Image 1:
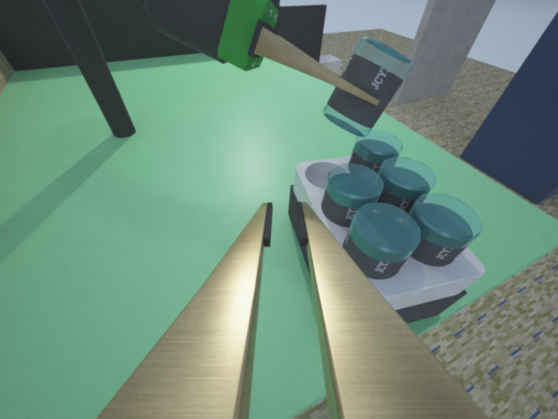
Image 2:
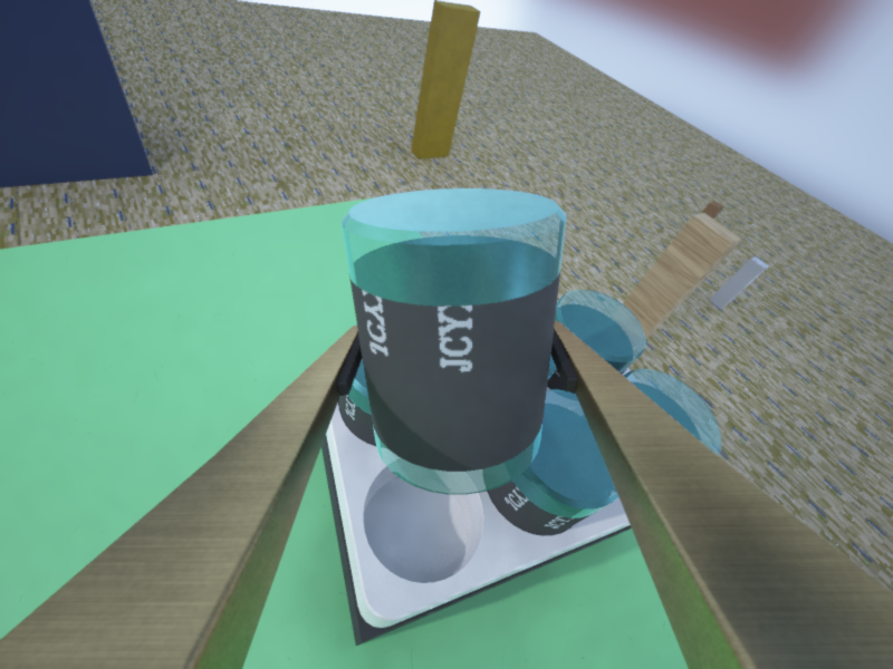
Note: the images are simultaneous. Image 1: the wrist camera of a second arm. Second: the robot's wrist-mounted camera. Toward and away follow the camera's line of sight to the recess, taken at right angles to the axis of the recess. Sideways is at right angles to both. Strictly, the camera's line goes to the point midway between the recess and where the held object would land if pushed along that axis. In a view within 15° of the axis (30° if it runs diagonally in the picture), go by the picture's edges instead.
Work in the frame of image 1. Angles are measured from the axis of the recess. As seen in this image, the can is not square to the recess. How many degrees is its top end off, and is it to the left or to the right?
18 degrees, to the right
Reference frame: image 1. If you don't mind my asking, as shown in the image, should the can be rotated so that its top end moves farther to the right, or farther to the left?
Its top end should move 18° farther to the left.
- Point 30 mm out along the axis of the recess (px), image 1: [331, 154]
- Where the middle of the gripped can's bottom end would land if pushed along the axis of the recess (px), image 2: [423, 495]
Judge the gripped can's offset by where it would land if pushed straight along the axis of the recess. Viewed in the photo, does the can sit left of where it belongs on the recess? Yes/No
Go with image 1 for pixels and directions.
No
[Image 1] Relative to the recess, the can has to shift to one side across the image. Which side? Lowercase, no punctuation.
left
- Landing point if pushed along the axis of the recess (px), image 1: [332, 174]
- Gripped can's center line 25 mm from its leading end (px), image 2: [456, 368]
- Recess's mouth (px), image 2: [425, 511]
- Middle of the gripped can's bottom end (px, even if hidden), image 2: [457, 431]
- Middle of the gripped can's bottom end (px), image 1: [344, 125]
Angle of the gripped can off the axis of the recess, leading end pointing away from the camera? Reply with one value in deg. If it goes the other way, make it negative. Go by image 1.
-17
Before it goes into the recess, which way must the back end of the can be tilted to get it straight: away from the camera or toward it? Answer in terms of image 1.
The back end must be tilted 17° toward the camera.
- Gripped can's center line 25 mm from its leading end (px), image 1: [357, 101]
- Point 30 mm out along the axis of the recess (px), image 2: [438, 489]
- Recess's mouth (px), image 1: [326, 174]
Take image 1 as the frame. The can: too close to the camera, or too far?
Too far
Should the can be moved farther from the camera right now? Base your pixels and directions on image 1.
No
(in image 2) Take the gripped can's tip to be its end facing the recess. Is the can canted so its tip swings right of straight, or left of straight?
Right
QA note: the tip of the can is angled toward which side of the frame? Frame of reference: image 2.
Right
